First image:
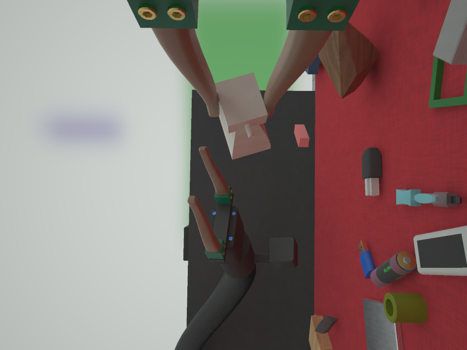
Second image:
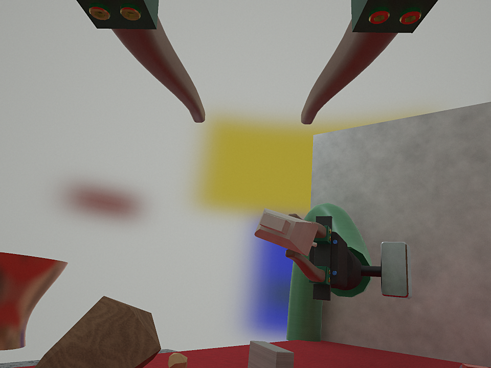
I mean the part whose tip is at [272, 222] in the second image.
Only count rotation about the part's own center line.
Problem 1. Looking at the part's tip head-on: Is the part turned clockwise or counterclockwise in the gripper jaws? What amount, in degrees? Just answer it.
clockwise, 17.9°
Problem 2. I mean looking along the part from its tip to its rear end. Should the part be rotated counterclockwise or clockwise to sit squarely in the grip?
counterclockwise
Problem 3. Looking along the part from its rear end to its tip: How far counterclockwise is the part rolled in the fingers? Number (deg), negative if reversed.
17.9
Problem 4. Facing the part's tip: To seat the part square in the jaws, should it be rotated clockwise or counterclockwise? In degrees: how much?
counterclockwise, 17.9°
